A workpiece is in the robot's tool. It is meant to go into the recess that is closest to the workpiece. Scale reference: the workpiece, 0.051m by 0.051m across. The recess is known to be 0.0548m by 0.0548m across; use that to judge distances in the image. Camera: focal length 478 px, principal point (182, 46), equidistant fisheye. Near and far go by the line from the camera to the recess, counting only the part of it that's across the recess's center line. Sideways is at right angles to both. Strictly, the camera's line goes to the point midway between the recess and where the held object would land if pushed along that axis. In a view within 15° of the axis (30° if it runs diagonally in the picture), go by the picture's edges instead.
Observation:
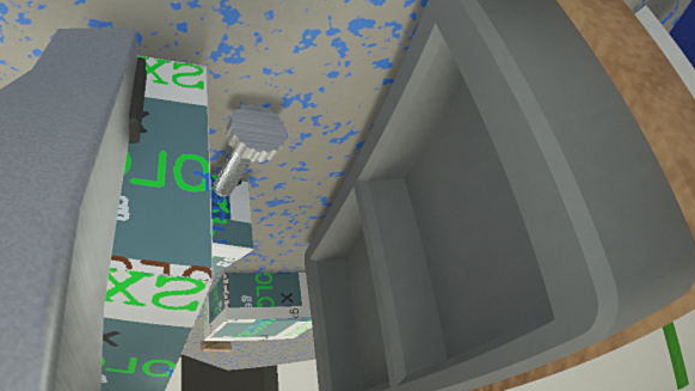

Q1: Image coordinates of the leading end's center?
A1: (184, 240)
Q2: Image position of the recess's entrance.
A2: (425, 227)
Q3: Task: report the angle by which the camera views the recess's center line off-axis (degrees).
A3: 62
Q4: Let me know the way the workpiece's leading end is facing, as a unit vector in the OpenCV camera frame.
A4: [0.99, 0.15, 0.06]
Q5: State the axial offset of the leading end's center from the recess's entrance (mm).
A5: 49.2
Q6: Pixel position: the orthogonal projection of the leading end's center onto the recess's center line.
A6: (184, 244)
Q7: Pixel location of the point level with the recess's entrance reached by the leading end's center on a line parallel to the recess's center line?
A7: (413, 226)
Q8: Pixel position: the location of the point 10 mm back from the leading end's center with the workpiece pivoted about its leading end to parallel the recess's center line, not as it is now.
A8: (133, 240)
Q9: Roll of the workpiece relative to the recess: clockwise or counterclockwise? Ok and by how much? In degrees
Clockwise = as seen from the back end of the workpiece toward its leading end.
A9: 15° counterclockwise
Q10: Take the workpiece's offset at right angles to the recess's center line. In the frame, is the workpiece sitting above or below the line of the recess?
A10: Above
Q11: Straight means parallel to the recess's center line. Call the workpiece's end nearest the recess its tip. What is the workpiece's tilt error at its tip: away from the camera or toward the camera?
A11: The tip is off by 7° away from the camera.
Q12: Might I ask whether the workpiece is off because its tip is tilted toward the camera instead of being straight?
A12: No
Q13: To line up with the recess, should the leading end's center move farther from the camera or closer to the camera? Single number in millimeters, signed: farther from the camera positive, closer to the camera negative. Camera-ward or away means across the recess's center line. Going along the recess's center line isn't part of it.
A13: -5.7
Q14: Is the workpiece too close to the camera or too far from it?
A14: Too far
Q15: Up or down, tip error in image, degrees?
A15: Down 7°
